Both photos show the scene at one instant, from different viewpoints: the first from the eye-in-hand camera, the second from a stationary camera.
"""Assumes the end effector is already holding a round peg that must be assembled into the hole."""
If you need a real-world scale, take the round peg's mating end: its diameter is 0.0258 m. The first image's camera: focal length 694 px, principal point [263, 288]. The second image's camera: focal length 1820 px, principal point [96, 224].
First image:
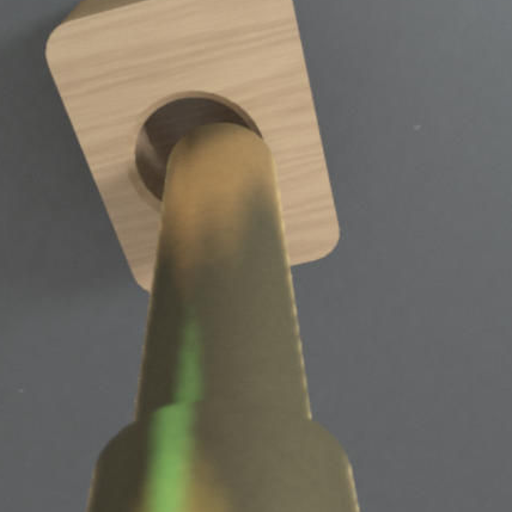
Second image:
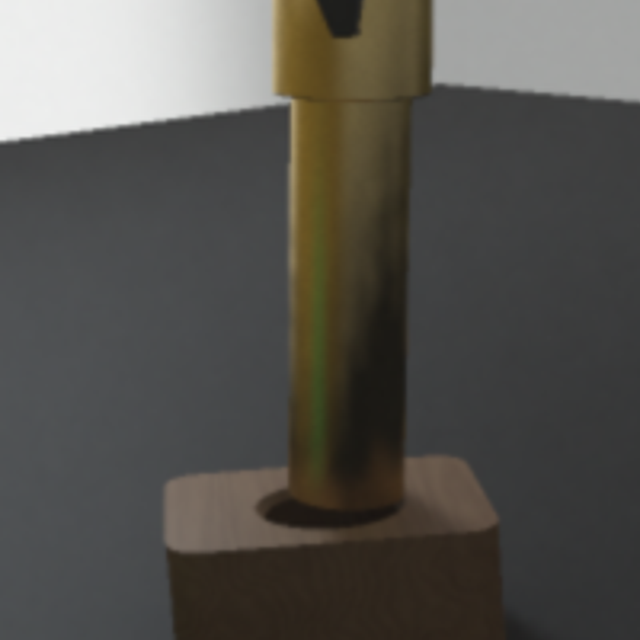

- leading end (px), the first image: [221, 173]
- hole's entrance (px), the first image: [196, 160]
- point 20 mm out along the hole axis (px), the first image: [193, 196]
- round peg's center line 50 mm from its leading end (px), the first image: [222, 304]
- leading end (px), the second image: [346, 490]
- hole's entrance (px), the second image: [329, 504]
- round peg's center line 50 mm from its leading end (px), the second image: [348, 271]
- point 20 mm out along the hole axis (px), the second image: [323, 416]
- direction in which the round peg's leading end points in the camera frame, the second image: [0.01, 0.98, 0.18]
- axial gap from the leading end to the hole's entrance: 1 mm
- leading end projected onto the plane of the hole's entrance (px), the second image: [346, 495]
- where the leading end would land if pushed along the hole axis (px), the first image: [221, 172]

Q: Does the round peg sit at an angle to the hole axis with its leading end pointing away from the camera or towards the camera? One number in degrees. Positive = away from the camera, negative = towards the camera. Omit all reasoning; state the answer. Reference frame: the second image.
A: 1

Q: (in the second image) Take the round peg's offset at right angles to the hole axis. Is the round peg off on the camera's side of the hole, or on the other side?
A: the other side

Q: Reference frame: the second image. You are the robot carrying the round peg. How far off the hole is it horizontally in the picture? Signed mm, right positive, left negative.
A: +4 mm

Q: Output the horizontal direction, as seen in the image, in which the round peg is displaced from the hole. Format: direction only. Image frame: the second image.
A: right

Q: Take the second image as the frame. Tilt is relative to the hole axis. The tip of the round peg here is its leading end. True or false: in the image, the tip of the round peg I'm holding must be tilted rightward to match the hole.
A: True
